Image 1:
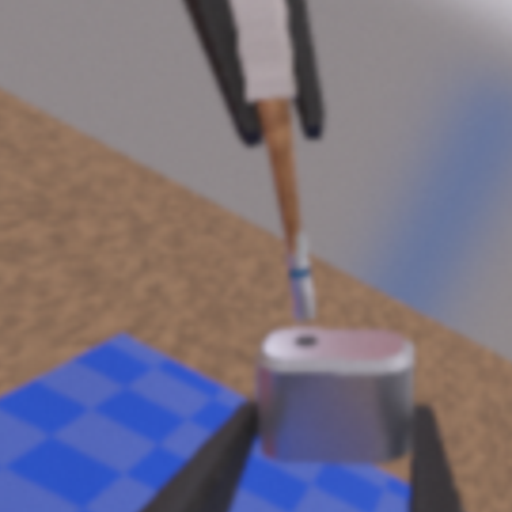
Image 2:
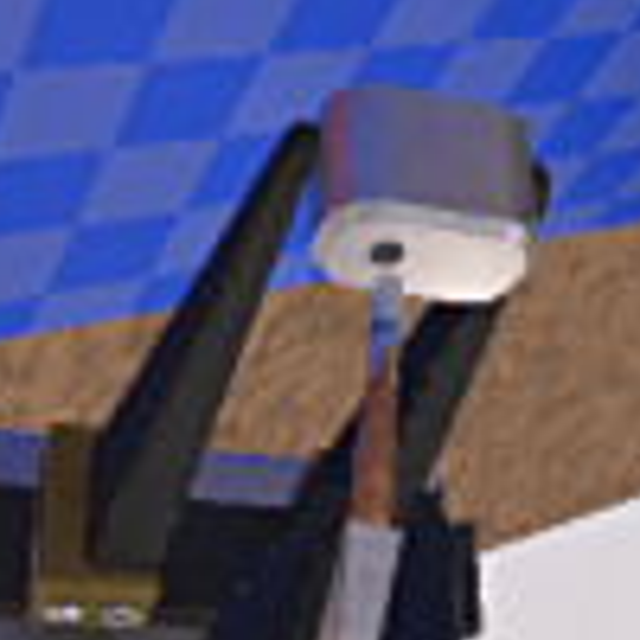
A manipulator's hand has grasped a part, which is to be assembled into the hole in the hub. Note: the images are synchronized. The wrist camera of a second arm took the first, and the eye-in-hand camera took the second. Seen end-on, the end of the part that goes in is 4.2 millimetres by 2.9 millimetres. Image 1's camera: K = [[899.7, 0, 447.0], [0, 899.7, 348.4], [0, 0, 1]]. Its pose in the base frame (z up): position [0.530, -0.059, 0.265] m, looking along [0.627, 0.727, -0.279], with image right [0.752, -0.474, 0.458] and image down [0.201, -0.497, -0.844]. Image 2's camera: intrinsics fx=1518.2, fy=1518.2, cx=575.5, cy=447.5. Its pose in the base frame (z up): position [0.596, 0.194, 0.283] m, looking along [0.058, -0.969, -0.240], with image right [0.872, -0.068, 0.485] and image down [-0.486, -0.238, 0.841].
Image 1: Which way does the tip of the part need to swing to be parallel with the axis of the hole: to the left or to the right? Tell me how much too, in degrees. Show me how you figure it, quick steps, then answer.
Tip at (305,317)
30 mm back along its center line: (275,108)
If it were straight, that would be at (299,108)
The difference has a component of 25.0 px to the left
At about 7.36 px/mm, that's 25.0 / 7.36 = 3.4 mm
Its rear end leans asin(3.4 / 30) = 7° that way, so its tip points to the right
Answer: Left, 7 deg
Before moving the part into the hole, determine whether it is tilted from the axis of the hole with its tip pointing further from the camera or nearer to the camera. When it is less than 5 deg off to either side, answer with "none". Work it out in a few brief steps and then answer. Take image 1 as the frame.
If it were straight, the part would be seen about 71° from end-on
It's seen about 79° from end-on
Its rear end leans 79 - 71 = 8° further from the camera, so its tip points nearer to the camera
Answer: Nearer
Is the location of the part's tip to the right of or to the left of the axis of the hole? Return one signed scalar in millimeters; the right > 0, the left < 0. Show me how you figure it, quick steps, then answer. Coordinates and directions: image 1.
Tip at (305,317), hole at (306,341)
Gap along the axis ≈ 3.8 mm
Pushed straight in, it lands at (306,341)
Its miss has a component of 0.1 px to the right
Scale that way ≈ 6.77 px/mm
Offset = 0.1 / 6.77 = 0.0 mm
Answer: 0.0
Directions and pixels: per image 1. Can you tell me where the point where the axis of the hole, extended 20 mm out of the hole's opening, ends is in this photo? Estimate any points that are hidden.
(302,208)
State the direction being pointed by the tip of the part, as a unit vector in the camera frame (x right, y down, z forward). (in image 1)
[0.10, 0.96, 0.25]
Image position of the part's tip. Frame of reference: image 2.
(387,284)
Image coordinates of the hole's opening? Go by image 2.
(386,253)
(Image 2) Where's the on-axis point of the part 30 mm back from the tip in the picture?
(367,538)
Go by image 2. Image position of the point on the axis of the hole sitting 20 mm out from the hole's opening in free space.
(392,427)
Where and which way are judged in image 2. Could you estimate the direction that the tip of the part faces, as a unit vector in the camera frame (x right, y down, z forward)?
[-0.01, -0.83, 0.56]
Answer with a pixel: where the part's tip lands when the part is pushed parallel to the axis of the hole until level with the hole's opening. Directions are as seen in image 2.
(386,253)
